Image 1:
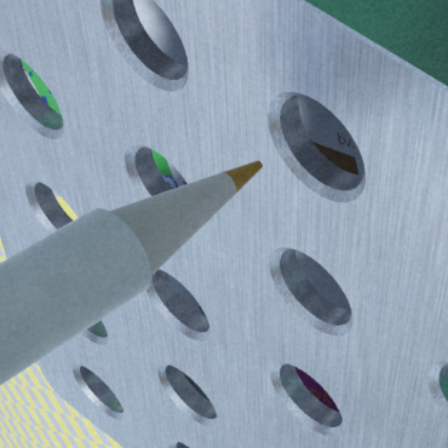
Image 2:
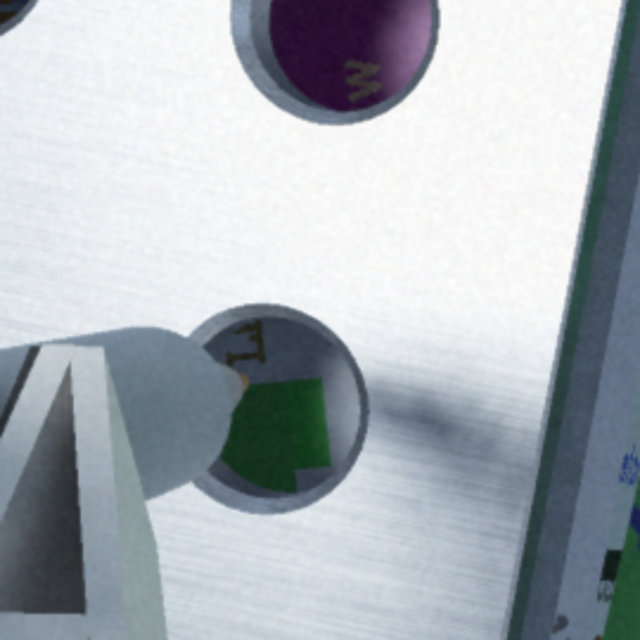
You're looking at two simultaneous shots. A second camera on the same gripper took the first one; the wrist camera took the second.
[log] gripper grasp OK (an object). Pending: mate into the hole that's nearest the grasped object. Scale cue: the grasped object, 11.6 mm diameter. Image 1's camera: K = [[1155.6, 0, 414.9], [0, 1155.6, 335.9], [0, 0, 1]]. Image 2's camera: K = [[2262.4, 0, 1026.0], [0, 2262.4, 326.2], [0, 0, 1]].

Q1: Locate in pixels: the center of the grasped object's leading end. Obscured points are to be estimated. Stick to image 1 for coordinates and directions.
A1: x=259, y=164

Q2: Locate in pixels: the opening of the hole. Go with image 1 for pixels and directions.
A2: x=315, y=148

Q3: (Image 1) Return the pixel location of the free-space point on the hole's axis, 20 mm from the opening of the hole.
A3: x=215, y=230

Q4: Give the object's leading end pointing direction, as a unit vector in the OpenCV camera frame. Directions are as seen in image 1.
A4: [0.61, -0.51, 0.60]

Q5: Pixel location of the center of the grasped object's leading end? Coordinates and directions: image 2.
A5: x=241, y=381

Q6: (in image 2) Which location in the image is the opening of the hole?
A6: x=264, y=409

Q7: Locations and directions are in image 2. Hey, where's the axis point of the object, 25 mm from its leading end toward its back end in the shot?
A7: x=144, y=410

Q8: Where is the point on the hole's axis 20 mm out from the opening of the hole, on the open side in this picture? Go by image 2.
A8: x=157, y=433

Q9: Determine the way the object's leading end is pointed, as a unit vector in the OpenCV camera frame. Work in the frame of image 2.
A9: [-0.08, -0.05, 1.00]

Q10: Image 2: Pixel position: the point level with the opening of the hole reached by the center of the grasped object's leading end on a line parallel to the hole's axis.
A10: x=280, y=374

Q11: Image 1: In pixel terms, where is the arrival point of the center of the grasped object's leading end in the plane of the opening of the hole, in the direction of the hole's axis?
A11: x=298, y=133

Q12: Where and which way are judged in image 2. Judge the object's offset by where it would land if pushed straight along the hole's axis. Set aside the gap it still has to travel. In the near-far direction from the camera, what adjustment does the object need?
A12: Move it farther from the camera.

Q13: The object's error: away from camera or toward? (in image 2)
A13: Toward the camera.

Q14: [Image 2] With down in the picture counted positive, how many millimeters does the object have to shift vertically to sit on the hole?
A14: 2.5 mm

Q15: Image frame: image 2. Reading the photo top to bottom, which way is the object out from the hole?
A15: Toward the top

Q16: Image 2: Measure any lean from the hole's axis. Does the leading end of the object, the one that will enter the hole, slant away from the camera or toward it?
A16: away

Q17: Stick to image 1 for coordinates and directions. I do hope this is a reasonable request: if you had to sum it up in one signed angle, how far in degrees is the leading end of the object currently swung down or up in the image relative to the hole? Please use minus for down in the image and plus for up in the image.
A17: -6°

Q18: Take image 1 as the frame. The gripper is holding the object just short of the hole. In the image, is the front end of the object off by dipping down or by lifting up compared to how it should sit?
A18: down

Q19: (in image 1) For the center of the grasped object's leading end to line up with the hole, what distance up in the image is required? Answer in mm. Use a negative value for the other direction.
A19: -3.1

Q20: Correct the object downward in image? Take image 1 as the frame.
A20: Yes
